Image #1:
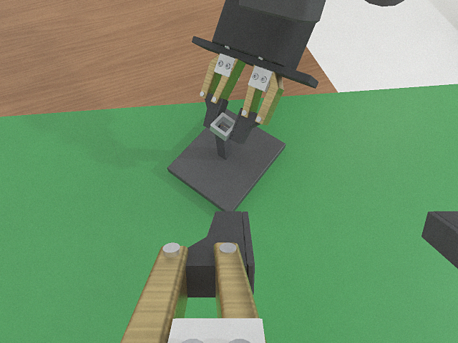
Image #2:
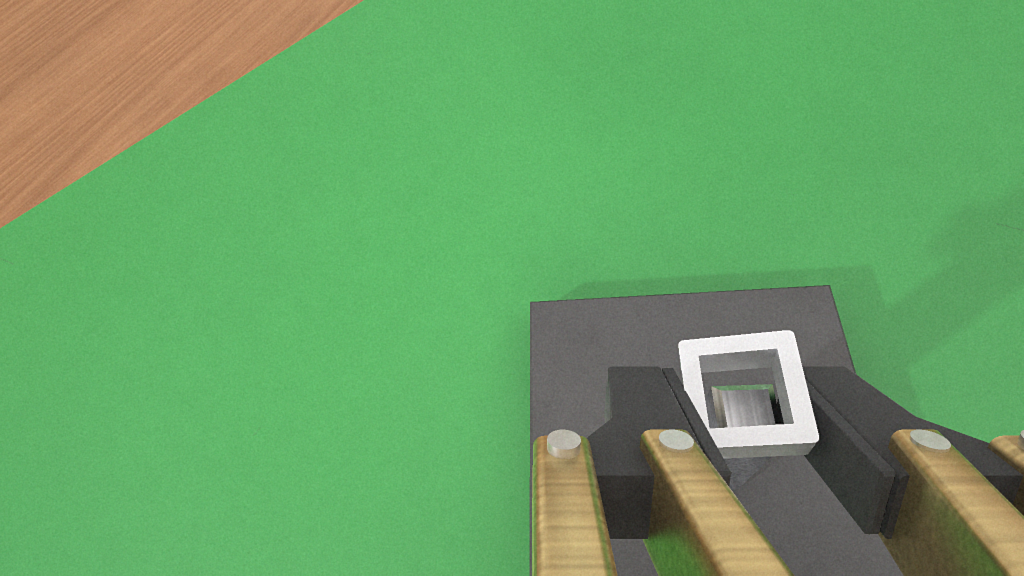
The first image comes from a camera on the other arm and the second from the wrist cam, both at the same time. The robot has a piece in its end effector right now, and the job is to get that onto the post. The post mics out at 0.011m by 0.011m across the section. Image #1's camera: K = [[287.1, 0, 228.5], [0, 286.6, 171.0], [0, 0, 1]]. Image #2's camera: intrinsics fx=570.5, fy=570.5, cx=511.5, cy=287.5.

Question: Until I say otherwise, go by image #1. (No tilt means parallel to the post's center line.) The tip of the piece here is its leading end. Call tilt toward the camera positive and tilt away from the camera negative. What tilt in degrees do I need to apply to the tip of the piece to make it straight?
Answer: +5°
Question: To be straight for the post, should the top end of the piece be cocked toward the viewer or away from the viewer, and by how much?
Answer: Away from the viewer, 5°
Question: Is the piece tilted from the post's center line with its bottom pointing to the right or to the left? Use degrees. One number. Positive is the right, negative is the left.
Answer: -6
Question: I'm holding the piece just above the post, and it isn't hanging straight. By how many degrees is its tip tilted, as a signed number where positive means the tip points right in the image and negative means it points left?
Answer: -6°
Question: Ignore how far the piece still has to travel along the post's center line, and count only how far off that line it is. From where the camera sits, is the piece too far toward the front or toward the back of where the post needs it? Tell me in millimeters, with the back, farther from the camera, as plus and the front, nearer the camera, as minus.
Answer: -2 mm
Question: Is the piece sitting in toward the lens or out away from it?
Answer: in
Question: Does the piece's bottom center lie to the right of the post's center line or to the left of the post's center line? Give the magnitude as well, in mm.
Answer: 1 mm right
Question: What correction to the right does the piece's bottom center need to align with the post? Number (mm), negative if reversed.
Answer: -1
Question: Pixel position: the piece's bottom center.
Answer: (223, 129)
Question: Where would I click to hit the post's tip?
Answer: (222, 130)
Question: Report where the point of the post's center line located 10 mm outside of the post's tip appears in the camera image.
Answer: (221, 123)
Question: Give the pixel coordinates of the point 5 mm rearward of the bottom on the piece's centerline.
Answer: (224, 126)
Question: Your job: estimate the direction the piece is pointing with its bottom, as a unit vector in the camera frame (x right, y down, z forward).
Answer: [-0.08, 0.39, 0.92]
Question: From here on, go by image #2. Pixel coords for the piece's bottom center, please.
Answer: (740, 403)
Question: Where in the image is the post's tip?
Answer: (748, 411)
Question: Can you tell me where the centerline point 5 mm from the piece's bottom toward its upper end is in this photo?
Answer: (742, 395)
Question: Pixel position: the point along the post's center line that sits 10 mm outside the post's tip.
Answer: (761, 393)
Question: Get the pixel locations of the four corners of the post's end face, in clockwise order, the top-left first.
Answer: (721, 390), (767, 389), (777, 433), (728, 434)
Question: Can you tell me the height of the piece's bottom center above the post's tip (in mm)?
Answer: 3
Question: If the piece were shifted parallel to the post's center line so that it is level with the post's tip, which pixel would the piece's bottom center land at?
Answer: (737, 409)
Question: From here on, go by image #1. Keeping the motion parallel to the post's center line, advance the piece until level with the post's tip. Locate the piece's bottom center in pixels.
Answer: (223, 131)
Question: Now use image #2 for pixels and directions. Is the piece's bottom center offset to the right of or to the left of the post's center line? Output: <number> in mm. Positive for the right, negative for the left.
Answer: -2
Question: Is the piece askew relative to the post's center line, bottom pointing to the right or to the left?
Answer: Right
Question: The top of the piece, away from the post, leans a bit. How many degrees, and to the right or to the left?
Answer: 8° to the left
